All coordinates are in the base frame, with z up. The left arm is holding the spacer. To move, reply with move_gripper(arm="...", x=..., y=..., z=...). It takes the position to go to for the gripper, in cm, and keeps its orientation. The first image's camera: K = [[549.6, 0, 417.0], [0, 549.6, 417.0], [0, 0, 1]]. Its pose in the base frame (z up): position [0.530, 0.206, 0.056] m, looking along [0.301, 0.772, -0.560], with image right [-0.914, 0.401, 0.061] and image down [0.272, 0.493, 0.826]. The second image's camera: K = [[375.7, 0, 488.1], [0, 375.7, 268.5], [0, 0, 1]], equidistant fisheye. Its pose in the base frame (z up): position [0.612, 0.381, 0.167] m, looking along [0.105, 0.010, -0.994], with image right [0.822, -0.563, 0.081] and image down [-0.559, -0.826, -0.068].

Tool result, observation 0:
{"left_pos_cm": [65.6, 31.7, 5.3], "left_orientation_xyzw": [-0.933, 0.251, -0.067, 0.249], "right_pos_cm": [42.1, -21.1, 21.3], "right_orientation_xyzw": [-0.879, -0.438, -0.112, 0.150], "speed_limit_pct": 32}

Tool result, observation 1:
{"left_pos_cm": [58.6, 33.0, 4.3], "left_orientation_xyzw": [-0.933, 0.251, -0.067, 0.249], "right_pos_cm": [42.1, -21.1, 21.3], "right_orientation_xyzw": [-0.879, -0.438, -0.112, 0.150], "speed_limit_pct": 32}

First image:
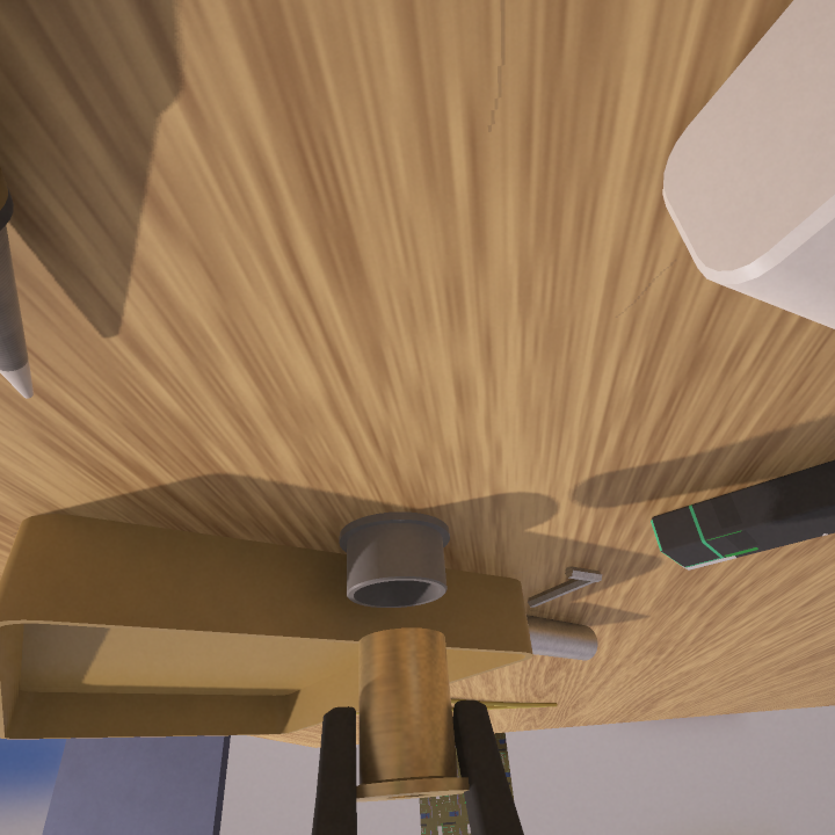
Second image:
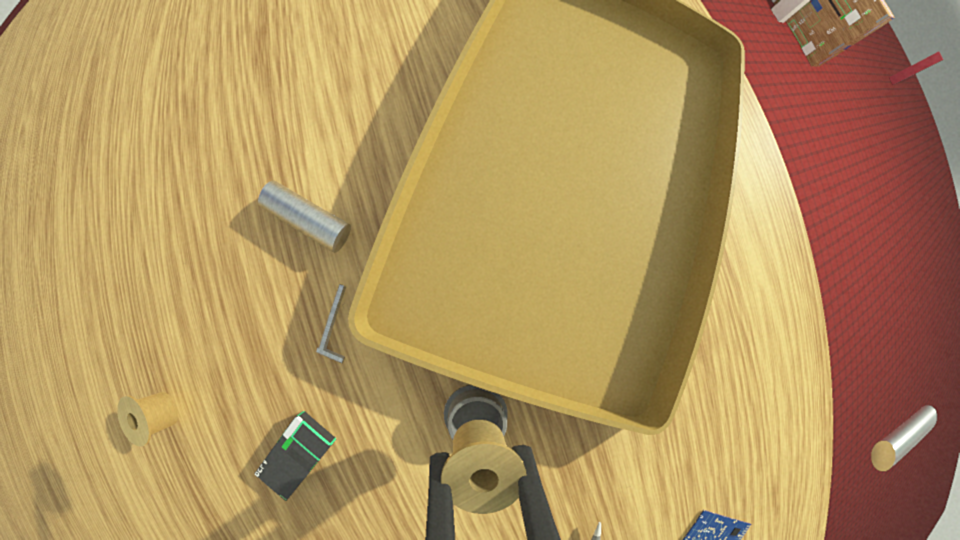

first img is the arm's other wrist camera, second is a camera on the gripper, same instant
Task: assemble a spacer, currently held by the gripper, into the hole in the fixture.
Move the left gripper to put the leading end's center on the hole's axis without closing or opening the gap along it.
move_gripper(arm="left", x=58.8, y=33.3, z=4.3)
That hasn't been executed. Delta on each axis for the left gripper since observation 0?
[-7.0, 1.3, -1.0]
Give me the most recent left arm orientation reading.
[-0.933, 0.251, -0.067, 0.249]
